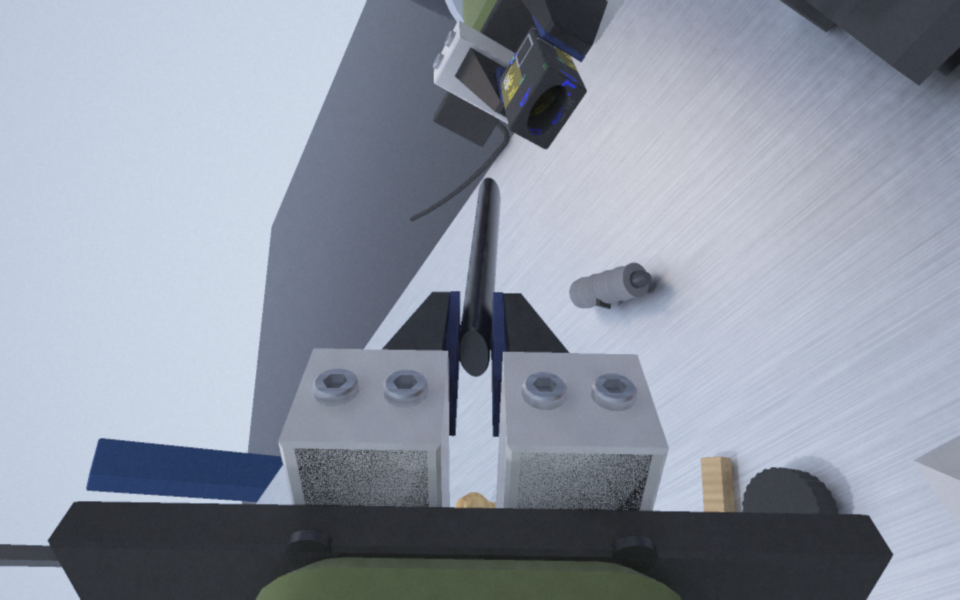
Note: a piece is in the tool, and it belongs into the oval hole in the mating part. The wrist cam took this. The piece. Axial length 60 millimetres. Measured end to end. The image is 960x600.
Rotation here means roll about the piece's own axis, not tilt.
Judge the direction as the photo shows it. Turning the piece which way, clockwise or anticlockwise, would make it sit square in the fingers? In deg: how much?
Clockwise, 4 deg

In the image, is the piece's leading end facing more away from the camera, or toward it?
Away

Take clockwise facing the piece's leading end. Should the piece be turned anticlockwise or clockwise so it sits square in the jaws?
Anticlockwise
